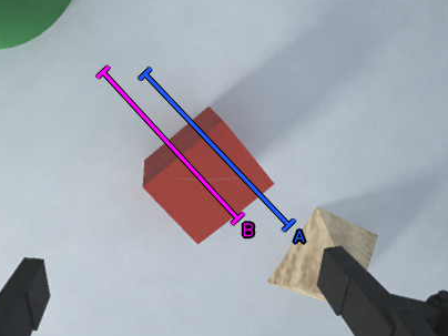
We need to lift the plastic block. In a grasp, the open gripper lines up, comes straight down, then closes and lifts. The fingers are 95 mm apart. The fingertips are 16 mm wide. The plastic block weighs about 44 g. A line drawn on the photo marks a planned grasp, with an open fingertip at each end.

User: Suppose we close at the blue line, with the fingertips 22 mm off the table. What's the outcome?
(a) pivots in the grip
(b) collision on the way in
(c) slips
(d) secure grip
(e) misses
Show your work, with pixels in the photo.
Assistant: Open fingertips: (145, 73) and (288, 225)
Way in: clear.
The fingers overlap it by 14 mm from their tips.
Width at the pads: 34 mm
Once gripped, the pads press on it head-on.
Weight: about 44 g
Center of mass: (204, 171), 11 mm horizontally from the middle of where it's gripped
The pads can hold that.
Answer: d
